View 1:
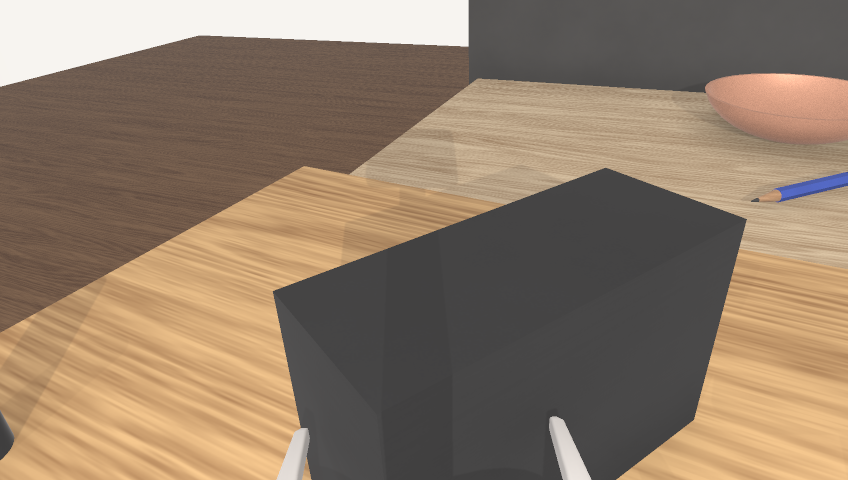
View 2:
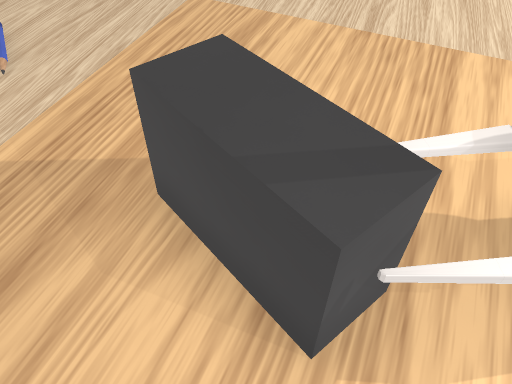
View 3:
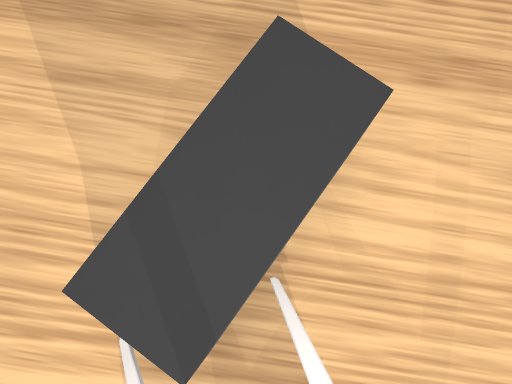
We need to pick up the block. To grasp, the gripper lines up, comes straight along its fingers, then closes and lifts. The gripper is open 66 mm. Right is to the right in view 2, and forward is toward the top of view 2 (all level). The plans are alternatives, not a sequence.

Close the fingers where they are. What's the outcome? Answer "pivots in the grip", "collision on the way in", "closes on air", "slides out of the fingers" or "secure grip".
slides out of the fingers

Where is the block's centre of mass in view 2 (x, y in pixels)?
(263, 185)

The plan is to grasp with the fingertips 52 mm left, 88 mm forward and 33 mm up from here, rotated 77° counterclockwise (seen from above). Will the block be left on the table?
Yes.
